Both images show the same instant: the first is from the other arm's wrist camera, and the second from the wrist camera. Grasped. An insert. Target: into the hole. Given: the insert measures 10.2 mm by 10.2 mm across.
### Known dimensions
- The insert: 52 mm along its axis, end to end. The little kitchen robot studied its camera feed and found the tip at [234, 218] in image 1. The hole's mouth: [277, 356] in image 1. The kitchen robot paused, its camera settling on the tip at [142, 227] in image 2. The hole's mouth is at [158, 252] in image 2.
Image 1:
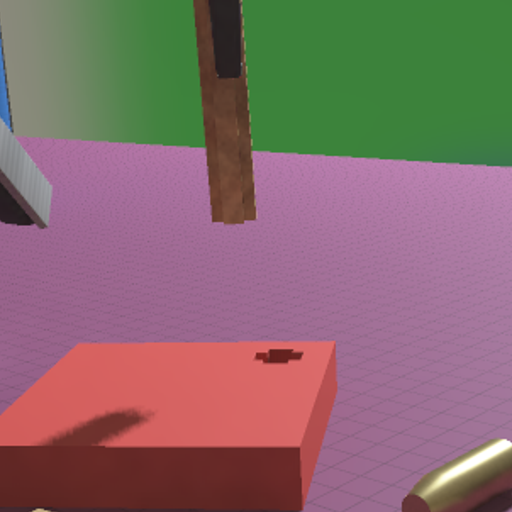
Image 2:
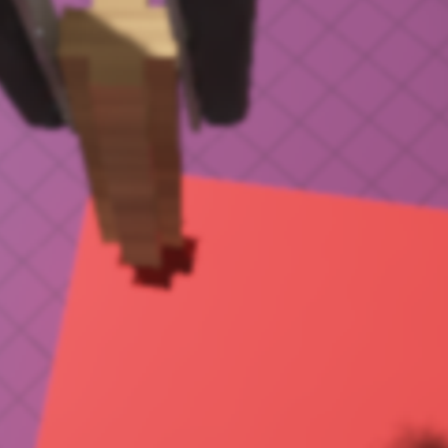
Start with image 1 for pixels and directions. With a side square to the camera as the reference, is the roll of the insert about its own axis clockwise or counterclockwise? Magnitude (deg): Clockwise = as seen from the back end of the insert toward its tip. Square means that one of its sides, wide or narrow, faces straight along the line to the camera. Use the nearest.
3° clockwise
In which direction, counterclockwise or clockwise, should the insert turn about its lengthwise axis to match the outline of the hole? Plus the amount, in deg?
9° clockwise
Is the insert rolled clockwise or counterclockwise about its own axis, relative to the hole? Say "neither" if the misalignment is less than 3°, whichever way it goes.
Counterclockwise
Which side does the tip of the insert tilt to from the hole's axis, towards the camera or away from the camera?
Away
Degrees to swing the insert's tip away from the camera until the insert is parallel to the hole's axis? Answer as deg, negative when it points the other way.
-4
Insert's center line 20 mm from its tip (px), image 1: [227, 132]
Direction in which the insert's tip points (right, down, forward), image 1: [0.05, 0.92, 0.38]
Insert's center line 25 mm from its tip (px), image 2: [133, 151]
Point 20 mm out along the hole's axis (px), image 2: [143, 206]
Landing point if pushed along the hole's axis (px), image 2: [169, 303]
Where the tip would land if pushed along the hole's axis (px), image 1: [243, 360]
